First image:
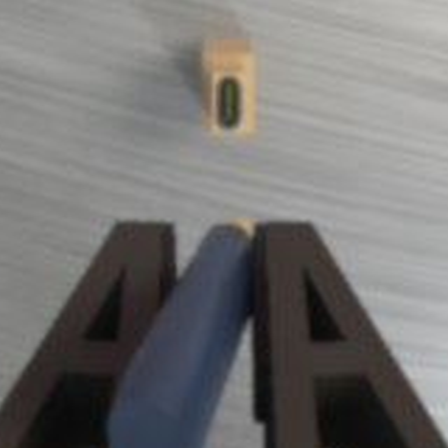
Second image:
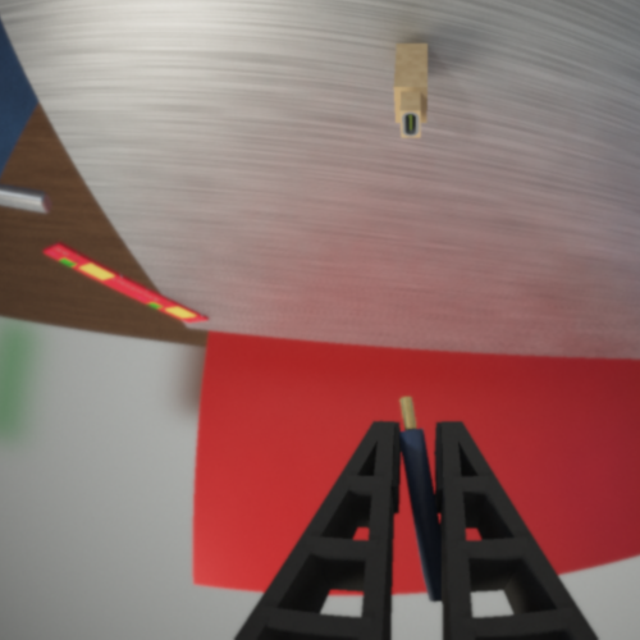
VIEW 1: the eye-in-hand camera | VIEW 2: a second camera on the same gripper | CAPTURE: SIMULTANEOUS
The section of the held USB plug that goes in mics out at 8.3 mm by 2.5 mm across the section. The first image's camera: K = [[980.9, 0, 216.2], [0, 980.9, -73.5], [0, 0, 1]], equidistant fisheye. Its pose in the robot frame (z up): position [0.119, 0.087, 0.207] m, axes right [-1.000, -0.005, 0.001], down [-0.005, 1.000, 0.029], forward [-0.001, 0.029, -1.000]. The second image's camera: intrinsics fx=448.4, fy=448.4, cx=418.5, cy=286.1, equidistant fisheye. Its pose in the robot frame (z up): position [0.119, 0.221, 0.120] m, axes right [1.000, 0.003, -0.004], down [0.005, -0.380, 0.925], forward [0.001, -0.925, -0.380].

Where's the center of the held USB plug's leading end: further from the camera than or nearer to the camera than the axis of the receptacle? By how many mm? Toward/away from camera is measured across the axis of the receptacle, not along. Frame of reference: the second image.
0.2 mm nearer

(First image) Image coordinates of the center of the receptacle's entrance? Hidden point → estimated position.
(228, 103)

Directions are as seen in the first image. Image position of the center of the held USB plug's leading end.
(238, 250)

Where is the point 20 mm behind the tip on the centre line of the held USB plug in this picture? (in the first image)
(205, 324)

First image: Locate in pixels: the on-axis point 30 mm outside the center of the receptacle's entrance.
(231, 143)

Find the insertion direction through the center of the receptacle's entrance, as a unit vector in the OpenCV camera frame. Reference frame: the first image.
[0.00, -0.03, 1.00]

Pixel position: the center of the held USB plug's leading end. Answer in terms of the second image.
(406, 399)

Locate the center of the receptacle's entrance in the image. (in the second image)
(410, 124)

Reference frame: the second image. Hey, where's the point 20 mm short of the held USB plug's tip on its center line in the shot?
(421, 490)

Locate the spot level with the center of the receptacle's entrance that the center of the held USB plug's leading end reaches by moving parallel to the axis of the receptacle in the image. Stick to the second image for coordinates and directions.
(410, 123)

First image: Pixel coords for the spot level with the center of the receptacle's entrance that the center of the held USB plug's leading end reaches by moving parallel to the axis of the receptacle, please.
(228, 104)

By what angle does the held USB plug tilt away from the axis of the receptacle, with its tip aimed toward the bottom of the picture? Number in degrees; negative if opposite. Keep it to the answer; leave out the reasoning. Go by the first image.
1
